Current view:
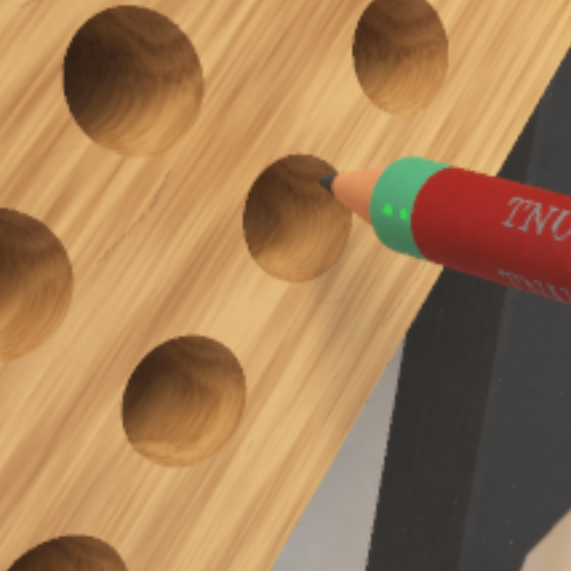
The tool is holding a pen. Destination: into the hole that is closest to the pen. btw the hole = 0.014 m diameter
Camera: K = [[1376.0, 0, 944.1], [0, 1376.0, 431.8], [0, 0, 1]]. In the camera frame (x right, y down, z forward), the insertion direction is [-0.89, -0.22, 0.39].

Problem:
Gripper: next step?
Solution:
Tilt the pen's back end 3° up in the image, pivoting on its leading end. Move the pen 4.6 mm down in the image. Then push it straight in.
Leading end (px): [323, 180]
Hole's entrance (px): [299, 219]
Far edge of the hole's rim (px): [351, 229]
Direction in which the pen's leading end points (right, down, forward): [-0.88, -0.27, 0.40]
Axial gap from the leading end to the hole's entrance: 3.3 mm
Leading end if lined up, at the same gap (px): [321, 224]
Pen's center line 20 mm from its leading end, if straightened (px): [464, 210]
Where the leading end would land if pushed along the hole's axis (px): [301, 176]
